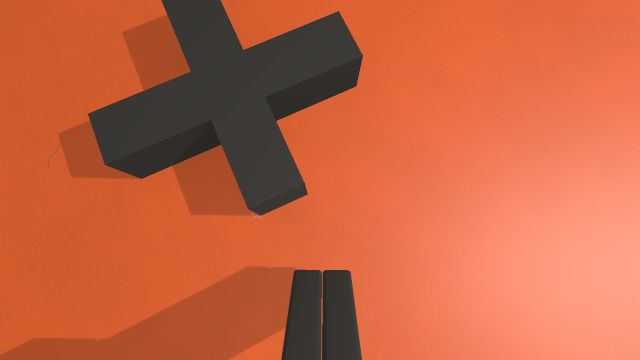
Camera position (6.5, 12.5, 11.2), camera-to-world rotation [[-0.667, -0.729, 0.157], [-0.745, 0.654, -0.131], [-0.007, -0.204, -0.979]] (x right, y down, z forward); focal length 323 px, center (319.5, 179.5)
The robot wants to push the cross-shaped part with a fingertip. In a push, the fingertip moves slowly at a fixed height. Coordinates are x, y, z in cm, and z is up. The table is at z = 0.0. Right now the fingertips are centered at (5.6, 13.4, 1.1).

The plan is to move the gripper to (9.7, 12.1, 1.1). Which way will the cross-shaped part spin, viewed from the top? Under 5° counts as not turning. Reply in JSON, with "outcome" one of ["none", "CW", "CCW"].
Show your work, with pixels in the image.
The push goes from (322, 291) to (265, 164).
In the image, it goes mostly up.
The center of mass is at (236, 98).
The push's line passes through the center of mass.
Pushing up, through the center of mass, slides it with almost no turn.
Answer: {"outcome": "none"}
